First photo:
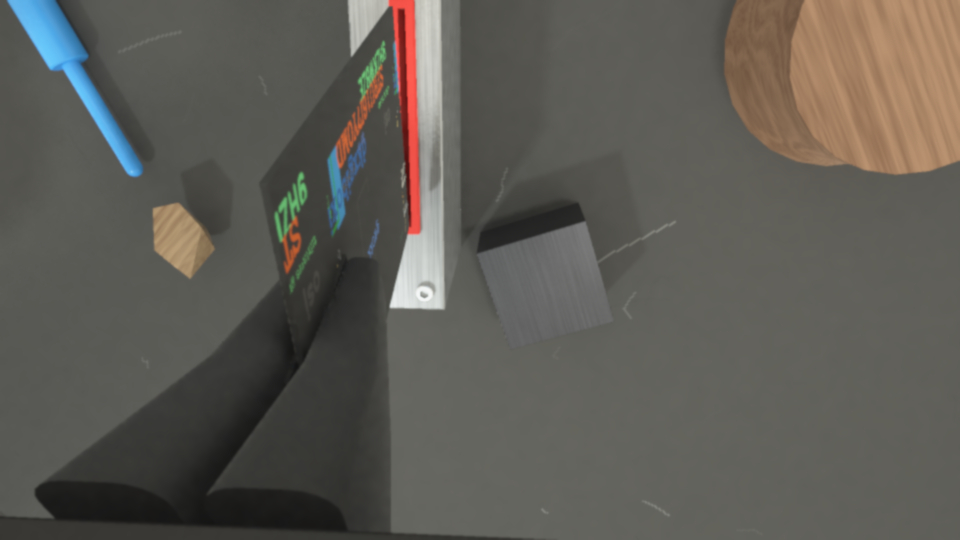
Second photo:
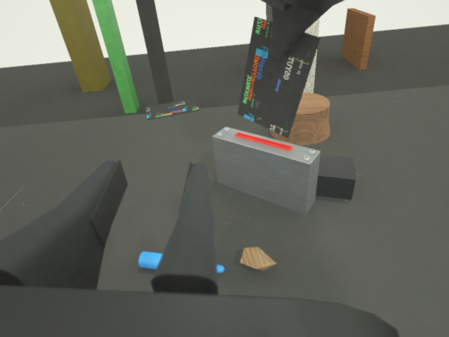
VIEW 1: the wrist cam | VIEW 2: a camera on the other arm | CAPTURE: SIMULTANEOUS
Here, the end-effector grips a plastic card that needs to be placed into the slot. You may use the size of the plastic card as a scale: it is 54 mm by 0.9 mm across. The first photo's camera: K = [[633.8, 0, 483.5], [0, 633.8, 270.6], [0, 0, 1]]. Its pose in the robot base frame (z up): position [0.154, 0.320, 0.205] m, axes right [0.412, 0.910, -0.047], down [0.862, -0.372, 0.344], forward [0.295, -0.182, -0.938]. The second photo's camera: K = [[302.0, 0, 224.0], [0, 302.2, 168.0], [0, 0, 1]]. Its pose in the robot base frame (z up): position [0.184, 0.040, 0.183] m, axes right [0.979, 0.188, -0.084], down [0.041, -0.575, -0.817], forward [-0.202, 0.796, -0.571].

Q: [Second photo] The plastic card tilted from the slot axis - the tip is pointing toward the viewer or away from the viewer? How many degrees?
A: away, 6°
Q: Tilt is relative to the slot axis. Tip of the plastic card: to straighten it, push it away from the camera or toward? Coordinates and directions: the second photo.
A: Toward
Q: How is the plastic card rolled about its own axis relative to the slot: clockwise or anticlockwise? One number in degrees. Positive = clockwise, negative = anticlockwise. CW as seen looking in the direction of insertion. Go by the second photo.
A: 0
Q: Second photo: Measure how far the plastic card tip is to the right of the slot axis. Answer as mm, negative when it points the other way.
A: -0.1
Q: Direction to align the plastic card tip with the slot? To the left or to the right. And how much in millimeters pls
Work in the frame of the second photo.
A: right, 0.1 mm
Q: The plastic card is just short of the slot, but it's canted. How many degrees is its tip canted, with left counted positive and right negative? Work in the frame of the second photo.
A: +12°
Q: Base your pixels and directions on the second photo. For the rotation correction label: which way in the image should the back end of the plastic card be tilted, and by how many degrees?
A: Left, 12°
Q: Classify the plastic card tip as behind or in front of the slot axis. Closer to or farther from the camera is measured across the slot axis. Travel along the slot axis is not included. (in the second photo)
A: behind
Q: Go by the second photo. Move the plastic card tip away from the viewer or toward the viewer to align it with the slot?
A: toward
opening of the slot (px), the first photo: [404, 124]
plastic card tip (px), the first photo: [400, 128]
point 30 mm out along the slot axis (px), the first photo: [381, 141]
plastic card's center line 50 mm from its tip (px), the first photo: [360, 235]
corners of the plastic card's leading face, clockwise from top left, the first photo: [389, 12], [393, 12], [409, 223], [405, 223]
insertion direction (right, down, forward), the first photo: [0.05, -0.34, 0.94]
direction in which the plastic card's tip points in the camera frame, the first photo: [0.02, -0.55, 0.83]
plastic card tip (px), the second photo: [262, 125]
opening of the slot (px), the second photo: [262, 140]
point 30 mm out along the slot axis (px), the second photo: [261, 110]
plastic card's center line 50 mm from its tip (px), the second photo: [274, 73]
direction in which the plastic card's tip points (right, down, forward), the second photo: [-0.12, 0.74, 0.66]
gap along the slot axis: 14.2 mm
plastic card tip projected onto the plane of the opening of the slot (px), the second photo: [262, 139]
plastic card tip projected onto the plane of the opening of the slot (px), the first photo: [409, 120]
